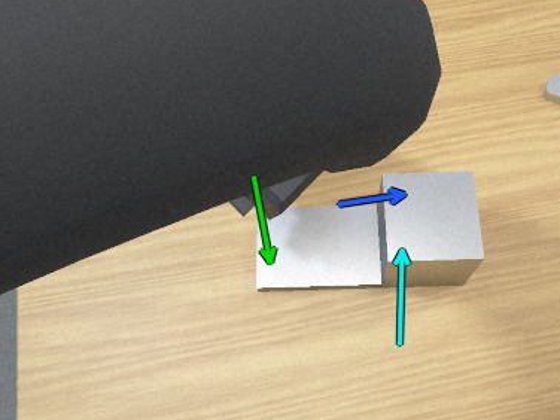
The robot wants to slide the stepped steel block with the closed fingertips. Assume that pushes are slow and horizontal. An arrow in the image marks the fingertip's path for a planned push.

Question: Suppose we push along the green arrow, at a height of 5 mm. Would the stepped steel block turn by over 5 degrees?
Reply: Yes.
